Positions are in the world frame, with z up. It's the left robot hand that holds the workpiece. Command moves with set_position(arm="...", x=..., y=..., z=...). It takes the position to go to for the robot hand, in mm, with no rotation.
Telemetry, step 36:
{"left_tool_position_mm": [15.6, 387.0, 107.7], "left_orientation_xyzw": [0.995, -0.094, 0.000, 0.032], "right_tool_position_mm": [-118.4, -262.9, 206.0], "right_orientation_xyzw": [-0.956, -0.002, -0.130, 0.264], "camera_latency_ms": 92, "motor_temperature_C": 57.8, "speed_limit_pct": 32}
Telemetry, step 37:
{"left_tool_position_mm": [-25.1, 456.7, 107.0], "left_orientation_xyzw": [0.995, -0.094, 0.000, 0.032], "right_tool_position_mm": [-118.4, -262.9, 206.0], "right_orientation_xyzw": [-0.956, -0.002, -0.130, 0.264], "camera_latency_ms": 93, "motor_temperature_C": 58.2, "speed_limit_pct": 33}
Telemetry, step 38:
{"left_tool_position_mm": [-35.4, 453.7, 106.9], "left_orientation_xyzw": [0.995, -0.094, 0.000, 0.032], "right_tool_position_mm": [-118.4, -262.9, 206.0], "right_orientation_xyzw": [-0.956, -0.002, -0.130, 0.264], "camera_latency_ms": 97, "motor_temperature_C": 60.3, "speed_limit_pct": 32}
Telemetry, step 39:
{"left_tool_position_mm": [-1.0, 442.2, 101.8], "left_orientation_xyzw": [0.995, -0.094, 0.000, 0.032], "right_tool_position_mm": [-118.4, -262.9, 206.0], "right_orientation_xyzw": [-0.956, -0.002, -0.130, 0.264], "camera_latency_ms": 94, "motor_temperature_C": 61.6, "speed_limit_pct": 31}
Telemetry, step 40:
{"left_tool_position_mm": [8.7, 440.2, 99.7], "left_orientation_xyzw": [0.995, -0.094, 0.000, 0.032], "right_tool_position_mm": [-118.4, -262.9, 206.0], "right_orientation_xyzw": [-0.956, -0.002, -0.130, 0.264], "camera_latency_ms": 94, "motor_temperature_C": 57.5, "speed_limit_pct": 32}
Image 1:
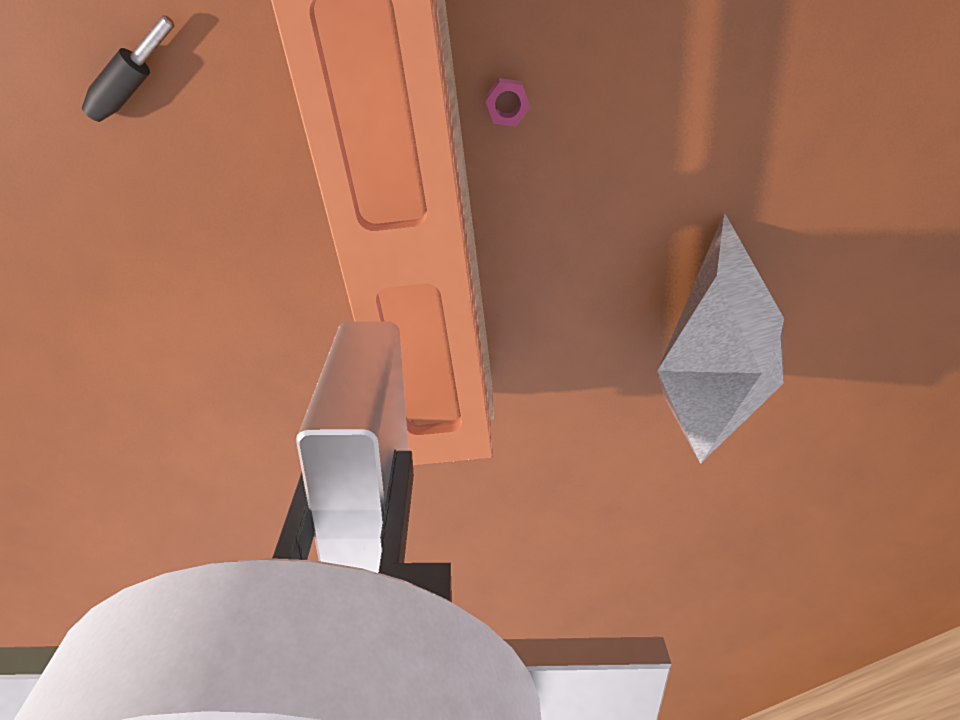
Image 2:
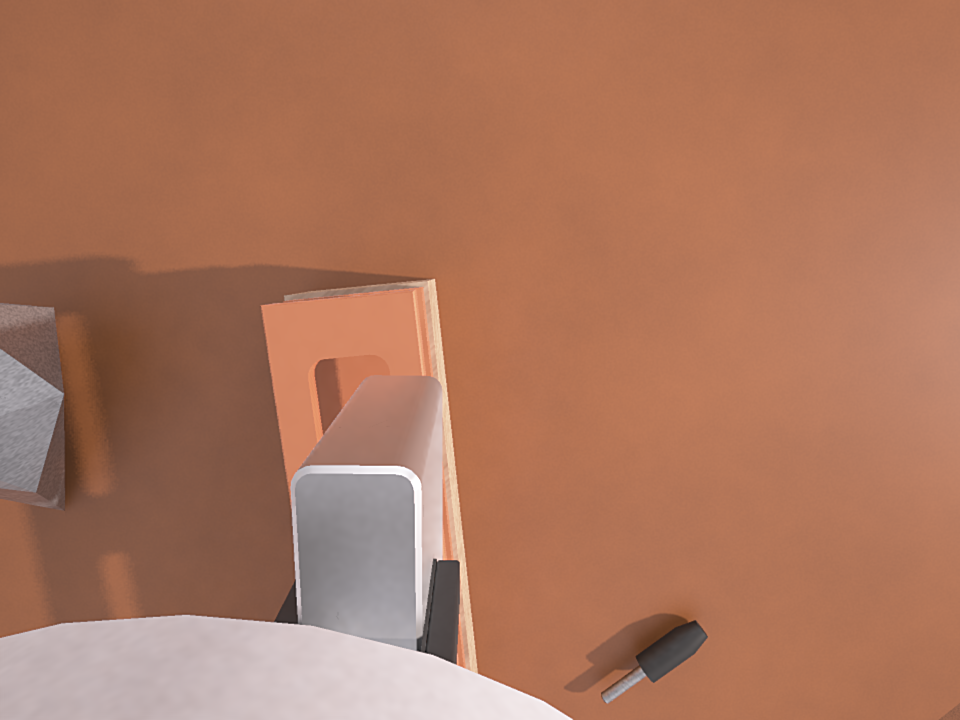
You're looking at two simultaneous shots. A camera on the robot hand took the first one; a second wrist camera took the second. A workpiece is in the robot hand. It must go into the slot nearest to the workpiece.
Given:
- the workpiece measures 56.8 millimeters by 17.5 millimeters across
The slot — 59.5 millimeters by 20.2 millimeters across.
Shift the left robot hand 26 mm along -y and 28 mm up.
set_position(arm="left", x=8.7, y=414.2, z=127.7)

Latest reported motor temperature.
57.5 C
